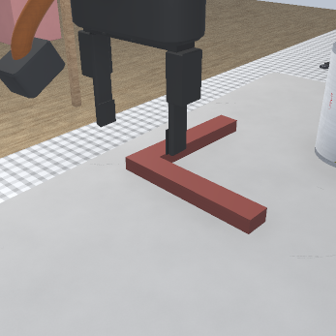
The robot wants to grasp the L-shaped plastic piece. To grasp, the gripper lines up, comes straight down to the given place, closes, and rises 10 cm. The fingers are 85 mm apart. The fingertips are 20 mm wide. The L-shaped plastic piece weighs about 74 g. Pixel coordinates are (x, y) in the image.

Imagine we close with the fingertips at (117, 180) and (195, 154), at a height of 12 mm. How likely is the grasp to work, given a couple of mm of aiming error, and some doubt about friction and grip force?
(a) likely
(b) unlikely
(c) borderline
c
